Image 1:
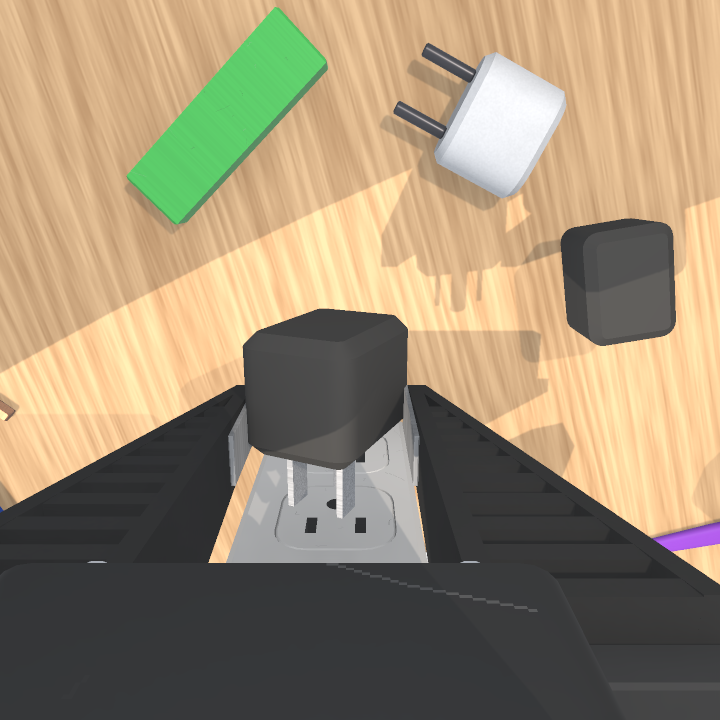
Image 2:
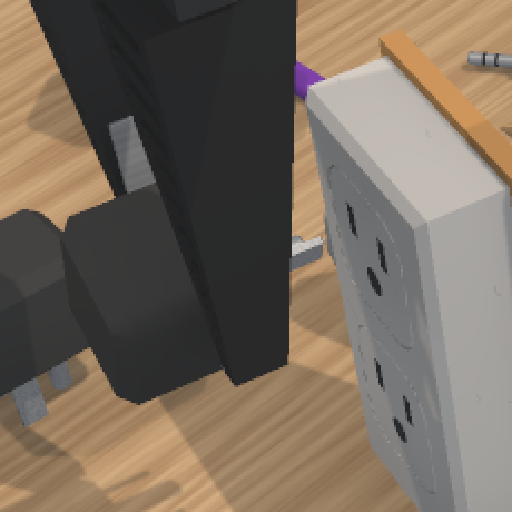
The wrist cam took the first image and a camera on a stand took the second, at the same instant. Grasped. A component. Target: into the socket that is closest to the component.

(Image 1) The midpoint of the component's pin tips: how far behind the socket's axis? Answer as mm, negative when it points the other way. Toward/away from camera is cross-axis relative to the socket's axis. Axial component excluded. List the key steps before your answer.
Image 1: leading end at (332, 497), socket at (336, 514)
Image 2: leading end at (304, 231), socket at (370, 258)
Let g be the gap along the axis, d the offset away from image 1's camera, and s the offset to the right in image 1
s ≈ -1.1 mm
In image 1 it looks 4.1 mm out along the axis: 0.87 g + 0.49 d = 4.1
In image 2 it looks -9.3 mm across the axis (down is positive): 0.77 d - 0.64 s = -9.3
Solving: g = 12.0 mm, d = -13.0 mm
=> -13.0
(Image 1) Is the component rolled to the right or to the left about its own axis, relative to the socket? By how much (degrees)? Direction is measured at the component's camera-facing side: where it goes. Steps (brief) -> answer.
Across its leading end, its midline runs from (306, 491) to (358, 503)
Matched to the socket, that would run from (302, 497) to (361, 497)
So it's rolled about 26° to the left
=> Left, 26 deg
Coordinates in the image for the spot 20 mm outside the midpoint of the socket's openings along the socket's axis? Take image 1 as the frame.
(335, 445)
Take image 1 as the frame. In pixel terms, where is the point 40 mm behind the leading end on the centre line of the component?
(329, 335)
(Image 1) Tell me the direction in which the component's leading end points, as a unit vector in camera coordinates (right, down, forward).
[0.00, 0.96, 0.27]
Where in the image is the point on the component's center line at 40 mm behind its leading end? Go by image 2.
(104, 313)
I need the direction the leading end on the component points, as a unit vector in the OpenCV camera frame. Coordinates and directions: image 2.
[0.86, -0.42, 0.31]
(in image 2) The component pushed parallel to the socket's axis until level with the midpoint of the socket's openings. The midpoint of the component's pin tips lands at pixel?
(362, 207)
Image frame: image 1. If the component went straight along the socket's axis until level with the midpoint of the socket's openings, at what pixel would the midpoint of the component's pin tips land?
(332, 541)
